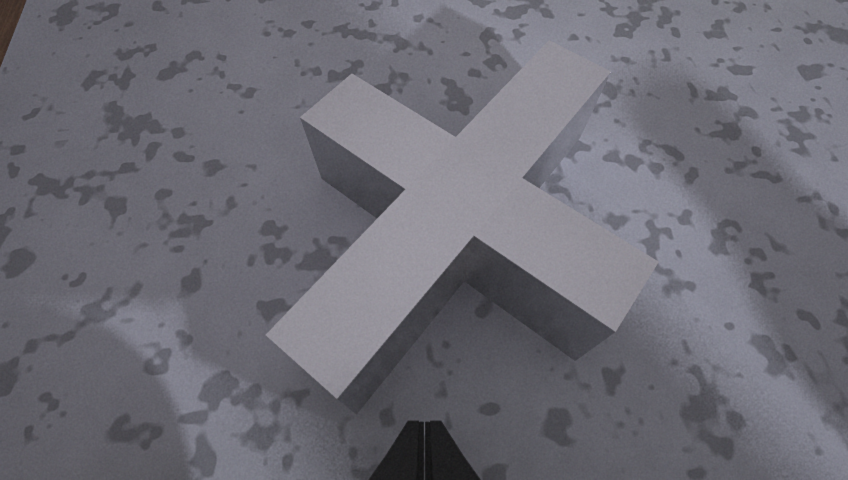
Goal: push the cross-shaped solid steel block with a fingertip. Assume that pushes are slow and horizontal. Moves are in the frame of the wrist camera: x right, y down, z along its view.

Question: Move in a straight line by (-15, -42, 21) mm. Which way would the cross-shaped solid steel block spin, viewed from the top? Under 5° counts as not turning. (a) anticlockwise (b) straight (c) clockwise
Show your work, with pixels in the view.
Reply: The push goes from (424, 442) to (374, 277).
In the view, it goes mostly up.
The center of mass is at (460, 212). Projected to the push's height, it's at (458, 228).
The push's line passes left of the center of mass.
Pushing up, left of the center of mass, turns it clockwise.
Answer: c

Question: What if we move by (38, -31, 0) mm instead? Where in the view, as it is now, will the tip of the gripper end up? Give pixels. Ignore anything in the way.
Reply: (568, 324)
